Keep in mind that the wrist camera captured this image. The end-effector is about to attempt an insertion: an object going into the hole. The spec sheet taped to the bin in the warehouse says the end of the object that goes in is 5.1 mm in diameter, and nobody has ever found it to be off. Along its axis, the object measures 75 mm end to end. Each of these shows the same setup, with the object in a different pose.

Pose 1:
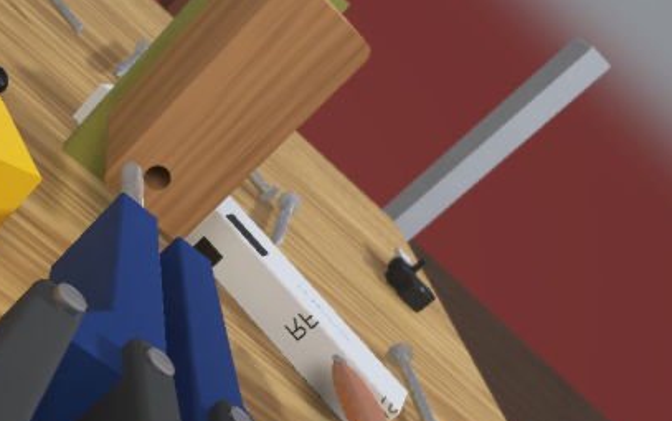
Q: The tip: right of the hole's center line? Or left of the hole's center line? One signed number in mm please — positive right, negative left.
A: -6.2
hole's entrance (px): (157, 178)
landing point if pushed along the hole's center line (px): (131, 152)
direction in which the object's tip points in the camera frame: [-0.01, -0.51, 0.86]

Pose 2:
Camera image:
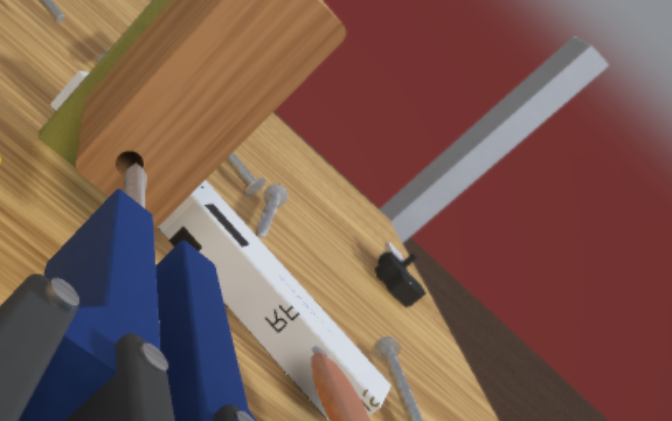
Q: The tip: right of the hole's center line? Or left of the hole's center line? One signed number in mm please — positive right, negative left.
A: 1.5
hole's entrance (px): (129, 163)
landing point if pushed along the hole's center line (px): (135, 161)
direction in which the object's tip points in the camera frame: [0.02, -0.48, 0.88]

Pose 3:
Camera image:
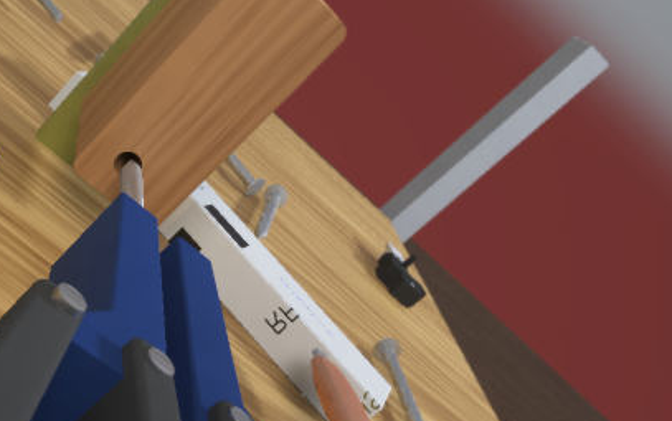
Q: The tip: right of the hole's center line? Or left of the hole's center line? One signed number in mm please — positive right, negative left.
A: 0.8
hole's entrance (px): (127, 164)
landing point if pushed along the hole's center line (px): (131, 160)
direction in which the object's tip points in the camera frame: [-0.01, -0.51, 0.86]

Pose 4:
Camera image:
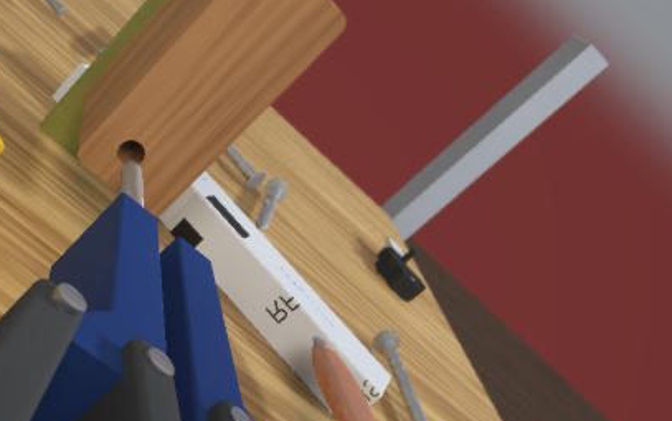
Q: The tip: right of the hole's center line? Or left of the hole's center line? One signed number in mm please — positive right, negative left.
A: 0.0
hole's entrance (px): (131, 153)
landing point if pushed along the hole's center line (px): (131, 153)
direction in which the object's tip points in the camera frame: [-0.01, -0.51, 0.86]

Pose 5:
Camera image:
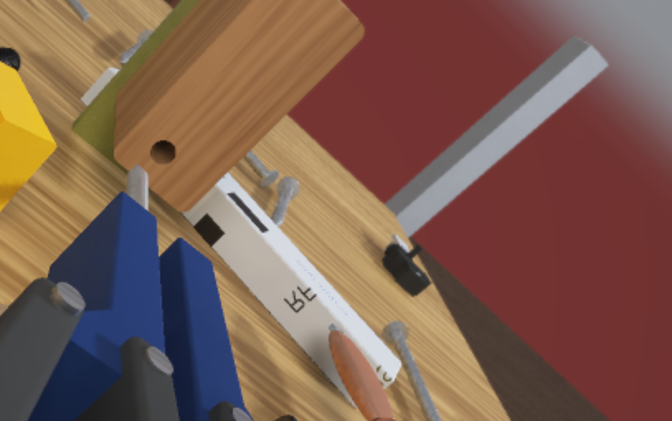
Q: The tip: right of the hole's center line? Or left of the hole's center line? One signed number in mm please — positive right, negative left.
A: -6.7
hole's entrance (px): (163, 152)
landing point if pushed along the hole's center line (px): (136, 135)
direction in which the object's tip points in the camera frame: [0.02, -0.49, 0.87]

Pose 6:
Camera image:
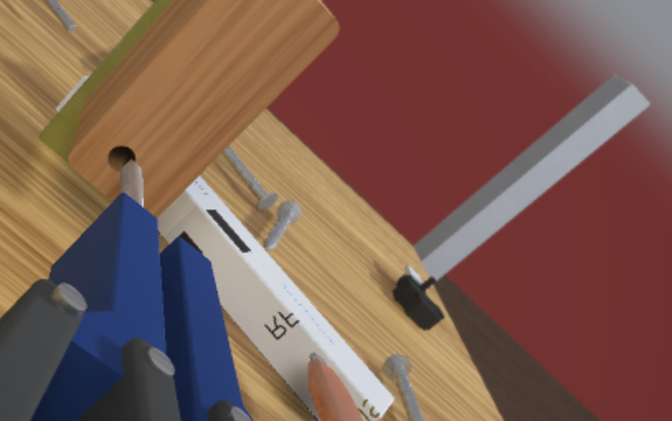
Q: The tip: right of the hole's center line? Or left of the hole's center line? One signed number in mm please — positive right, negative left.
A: 2.3
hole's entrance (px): (121, 159)
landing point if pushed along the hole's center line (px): (131, 158)
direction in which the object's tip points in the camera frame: [-0.01, -0.51, 0.86]

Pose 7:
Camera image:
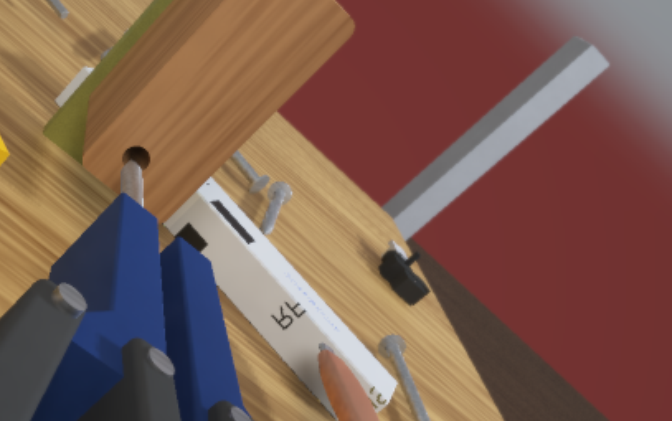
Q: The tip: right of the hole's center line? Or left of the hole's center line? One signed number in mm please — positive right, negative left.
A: -1.2
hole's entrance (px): (136, 159)
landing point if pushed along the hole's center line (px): (131, 158)
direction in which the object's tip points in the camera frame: [-0.01, -0.51, 0.86]

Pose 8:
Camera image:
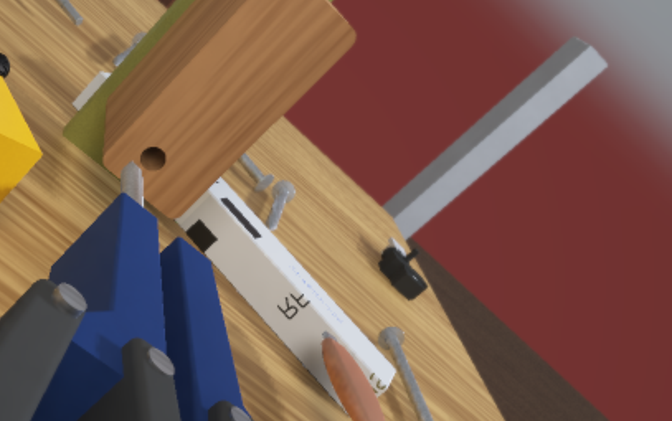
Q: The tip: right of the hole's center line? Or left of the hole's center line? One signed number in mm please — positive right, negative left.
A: -5.5
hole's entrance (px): (153, 158)
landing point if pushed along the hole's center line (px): (131, 137)
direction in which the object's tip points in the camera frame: [-0.01, -0.50, 0.87]
